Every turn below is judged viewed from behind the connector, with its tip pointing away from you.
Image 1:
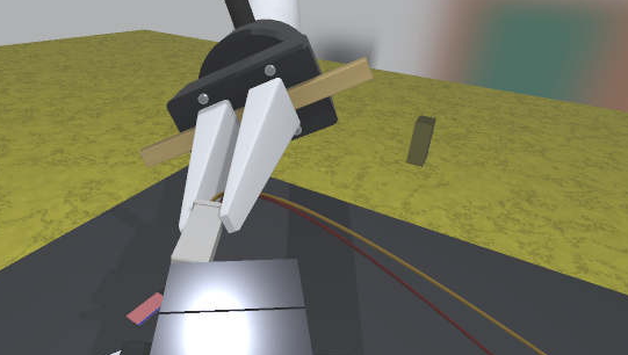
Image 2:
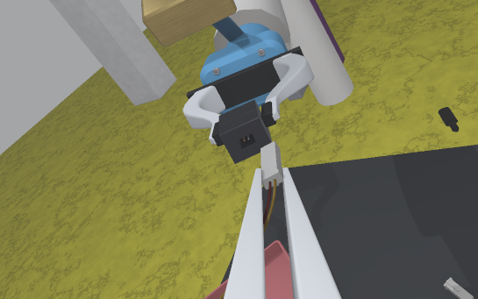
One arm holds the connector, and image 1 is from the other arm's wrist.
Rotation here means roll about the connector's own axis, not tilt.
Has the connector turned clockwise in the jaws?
No
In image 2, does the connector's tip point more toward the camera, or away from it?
Away
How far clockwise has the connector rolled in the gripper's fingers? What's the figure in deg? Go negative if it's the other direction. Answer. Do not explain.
-31.2
